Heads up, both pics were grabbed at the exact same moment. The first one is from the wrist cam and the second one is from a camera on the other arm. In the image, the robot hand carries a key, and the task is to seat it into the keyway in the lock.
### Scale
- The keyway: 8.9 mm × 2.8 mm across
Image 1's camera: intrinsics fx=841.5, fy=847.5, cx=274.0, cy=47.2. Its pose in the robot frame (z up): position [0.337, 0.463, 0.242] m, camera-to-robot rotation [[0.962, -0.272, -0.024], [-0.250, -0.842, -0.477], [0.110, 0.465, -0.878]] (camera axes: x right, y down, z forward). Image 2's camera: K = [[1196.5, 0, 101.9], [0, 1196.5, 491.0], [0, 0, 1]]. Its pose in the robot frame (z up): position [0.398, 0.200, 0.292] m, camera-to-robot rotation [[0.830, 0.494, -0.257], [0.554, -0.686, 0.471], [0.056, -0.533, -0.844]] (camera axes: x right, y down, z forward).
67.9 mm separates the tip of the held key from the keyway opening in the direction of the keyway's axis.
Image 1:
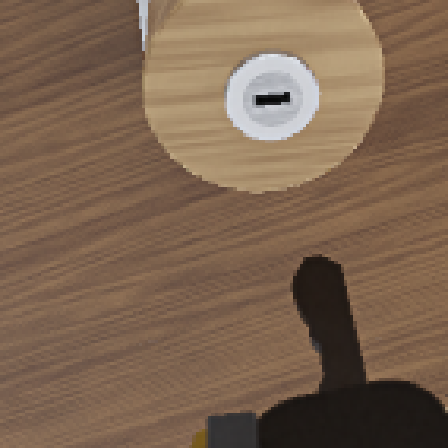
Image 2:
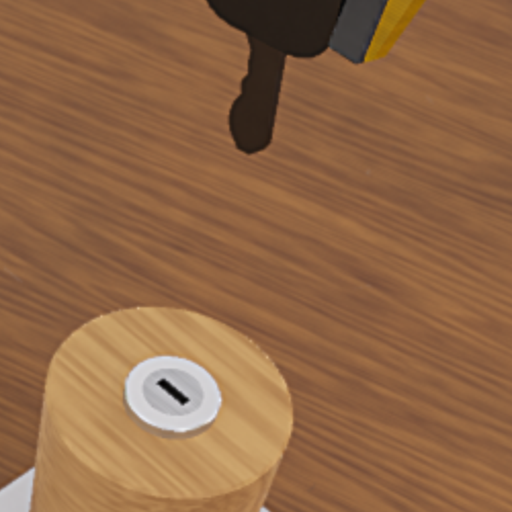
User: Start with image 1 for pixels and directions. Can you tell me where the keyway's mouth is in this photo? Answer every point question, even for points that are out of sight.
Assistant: (272, 99)

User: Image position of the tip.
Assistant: (313, 261)

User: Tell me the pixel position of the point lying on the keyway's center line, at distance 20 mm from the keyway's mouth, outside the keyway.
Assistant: (282, 139)

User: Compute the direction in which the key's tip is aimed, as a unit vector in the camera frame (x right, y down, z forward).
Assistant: [-0.10, -0.50, 0.86]

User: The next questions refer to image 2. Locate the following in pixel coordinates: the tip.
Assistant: (246, 148)

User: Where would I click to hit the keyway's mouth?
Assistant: (173, 391)

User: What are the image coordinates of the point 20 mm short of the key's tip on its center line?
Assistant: (259, 61)

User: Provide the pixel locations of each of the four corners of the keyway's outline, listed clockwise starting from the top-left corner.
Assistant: (155, 383), (163, 377), (190, 400), (182, 406)

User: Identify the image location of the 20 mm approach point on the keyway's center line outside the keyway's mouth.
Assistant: (188, 332)

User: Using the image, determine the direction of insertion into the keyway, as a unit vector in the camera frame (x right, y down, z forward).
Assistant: [-0.12, 0.59, 0.80]

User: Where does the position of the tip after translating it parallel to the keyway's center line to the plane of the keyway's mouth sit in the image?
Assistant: (182, 384)

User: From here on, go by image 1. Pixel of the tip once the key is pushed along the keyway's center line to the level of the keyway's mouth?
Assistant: (271, 86)

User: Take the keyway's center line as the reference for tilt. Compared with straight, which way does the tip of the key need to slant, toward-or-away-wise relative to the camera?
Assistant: Away from the camera

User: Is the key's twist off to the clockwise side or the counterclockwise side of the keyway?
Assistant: counterclockwise

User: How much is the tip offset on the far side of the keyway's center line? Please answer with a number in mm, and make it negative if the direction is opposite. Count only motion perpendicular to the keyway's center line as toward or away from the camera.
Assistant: -3.4

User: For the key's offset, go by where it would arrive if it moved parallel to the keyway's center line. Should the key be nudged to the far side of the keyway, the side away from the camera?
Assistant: Yes

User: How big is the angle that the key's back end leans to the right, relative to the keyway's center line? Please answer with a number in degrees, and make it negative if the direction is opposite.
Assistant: -2

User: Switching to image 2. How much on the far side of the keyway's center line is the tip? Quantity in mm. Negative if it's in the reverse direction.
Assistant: 3.0

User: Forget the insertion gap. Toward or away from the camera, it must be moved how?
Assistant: Toward the camera
